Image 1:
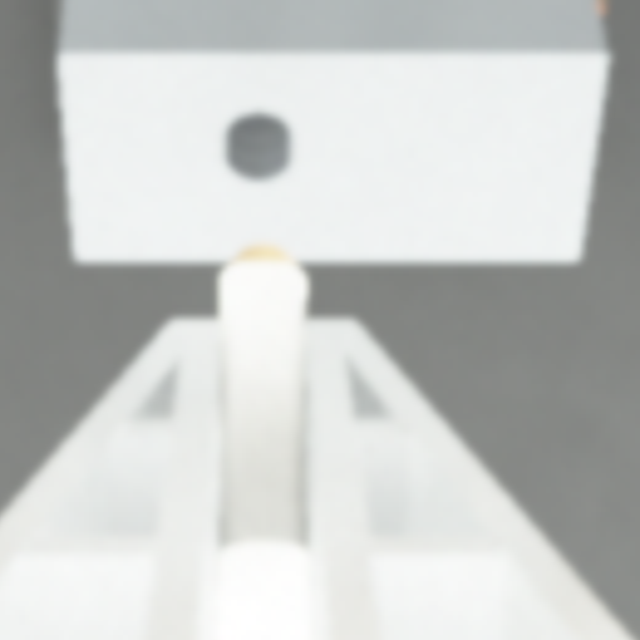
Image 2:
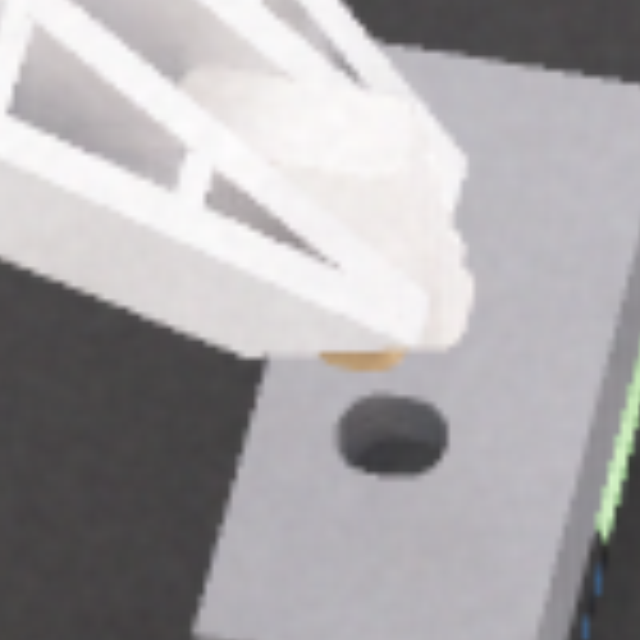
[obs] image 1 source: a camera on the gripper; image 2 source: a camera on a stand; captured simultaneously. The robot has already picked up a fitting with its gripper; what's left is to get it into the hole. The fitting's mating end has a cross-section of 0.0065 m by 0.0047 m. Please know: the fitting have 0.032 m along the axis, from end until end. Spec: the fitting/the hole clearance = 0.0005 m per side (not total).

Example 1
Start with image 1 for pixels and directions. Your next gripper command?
It's lined up and straight, so slide it straight in.
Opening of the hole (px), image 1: (258, 147)
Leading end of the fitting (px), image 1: (262, 272)
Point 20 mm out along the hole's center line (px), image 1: (258, 320)
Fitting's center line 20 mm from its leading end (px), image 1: (263, 472)
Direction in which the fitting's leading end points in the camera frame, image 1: [0.00, -0.70, 0.71]
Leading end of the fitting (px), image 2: (361, 338)
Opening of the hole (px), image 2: (392, 436)
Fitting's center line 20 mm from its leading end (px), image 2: (319, 206)
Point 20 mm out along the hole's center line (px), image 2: (348, 309)
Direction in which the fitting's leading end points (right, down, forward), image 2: [0.04, 0.48, 0.88]
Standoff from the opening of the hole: 0.0149 m
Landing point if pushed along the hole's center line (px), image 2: (393, 431)
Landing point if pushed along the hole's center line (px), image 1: (262, 147)
